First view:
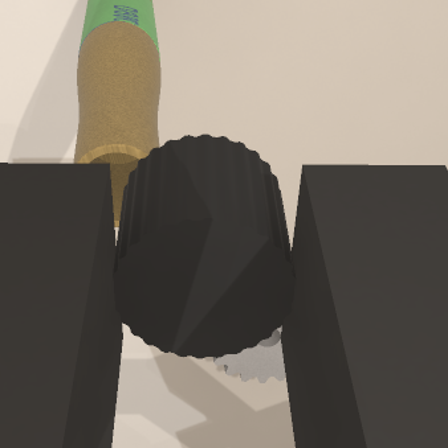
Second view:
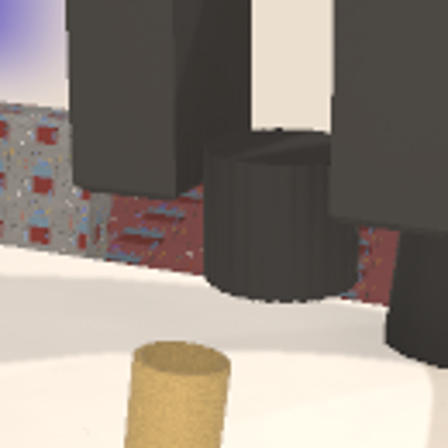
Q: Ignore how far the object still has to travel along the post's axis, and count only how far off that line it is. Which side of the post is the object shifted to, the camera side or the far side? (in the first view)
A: The camera side, 3 mm.
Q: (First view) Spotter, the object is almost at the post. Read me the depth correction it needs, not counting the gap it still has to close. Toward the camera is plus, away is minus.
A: -3 mm
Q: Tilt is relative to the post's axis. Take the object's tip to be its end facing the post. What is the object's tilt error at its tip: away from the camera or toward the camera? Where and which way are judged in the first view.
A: The tip is off by 5° toward the camera.
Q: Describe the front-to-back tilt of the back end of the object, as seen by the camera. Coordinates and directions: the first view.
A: Leaning away from the camera
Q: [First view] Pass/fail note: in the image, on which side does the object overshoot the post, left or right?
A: Right
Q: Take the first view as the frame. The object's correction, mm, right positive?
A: -10 mm
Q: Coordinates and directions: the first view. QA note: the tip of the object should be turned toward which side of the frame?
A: Left
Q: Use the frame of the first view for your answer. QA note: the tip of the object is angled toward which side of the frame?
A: Right
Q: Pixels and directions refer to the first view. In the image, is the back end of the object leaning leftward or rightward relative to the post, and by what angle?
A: Leftward, 5°
